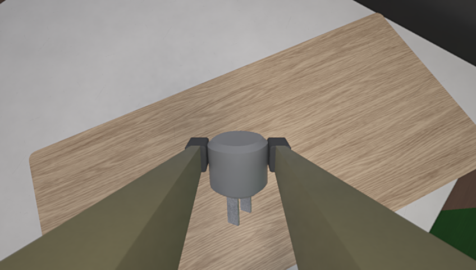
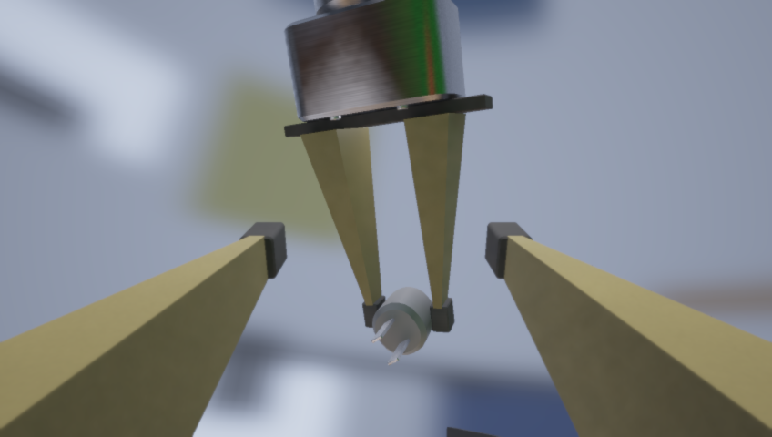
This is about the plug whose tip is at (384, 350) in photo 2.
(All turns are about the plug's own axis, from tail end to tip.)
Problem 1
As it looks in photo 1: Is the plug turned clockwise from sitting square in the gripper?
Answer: yes
